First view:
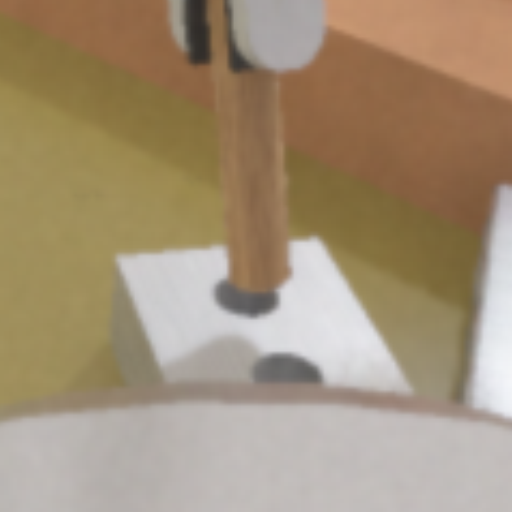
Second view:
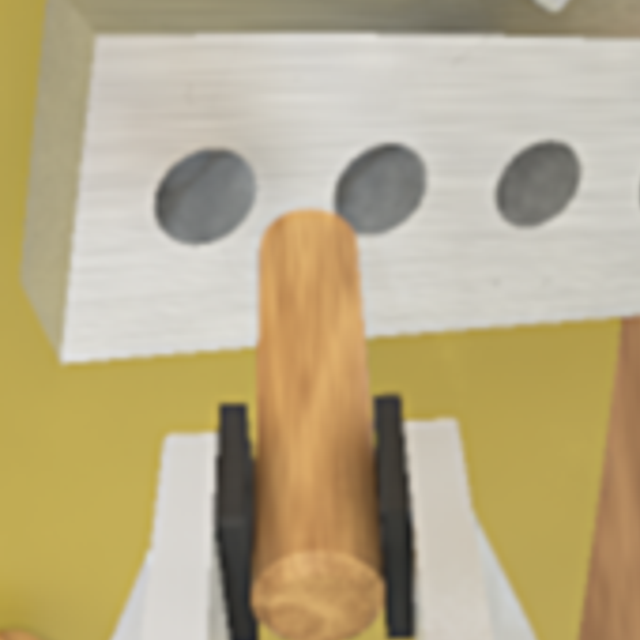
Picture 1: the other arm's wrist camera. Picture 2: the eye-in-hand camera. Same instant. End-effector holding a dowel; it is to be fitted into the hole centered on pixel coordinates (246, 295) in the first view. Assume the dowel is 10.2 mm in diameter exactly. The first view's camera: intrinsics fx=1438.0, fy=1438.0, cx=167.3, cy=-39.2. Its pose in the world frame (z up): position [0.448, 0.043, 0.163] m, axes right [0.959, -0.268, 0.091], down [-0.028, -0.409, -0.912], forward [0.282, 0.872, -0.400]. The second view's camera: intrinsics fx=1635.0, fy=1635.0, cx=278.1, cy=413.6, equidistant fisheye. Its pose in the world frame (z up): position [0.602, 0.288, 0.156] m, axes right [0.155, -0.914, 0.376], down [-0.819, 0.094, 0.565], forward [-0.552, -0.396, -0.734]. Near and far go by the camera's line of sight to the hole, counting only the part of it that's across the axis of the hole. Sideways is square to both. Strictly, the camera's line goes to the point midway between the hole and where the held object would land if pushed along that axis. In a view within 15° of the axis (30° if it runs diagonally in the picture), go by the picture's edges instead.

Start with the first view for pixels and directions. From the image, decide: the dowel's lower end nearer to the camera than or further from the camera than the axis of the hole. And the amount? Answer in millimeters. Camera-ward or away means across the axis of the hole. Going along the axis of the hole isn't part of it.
nearer, 8.2 mm
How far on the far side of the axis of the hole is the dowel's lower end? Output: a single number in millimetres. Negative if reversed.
-8.2
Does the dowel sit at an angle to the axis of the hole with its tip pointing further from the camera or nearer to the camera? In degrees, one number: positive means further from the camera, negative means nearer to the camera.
-19
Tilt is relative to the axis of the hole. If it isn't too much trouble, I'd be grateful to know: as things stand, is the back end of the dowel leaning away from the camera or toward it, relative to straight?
Away
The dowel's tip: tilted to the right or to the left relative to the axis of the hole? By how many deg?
right, 12 deg
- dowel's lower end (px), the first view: (260, 284)
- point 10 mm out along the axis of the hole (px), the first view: (253, 246)
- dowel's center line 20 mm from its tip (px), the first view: (251, 161)
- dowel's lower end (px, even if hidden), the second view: (308, 244)
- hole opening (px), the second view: (205, 197)
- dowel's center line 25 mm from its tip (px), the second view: (312, 391)
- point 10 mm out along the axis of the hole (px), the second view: (240, 244)
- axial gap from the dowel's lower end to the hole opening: 8.5 mm
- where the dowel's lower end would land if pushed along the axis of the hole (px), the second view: (277, 205)
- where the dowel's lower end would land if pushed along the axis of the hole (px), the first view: (254, 328)
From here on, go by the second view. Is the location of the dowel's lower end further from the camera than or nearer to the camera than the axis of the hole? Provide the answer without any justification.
further
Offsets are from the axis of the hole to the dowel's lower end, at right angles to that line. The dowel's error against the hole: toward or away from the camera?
Away
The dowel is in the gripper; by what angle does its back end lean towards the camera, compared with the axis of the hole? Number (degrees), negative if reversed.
12
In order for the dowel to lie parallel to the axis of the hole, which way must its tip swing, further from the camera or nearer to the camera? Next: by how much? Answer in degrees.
nearer, 12 deg
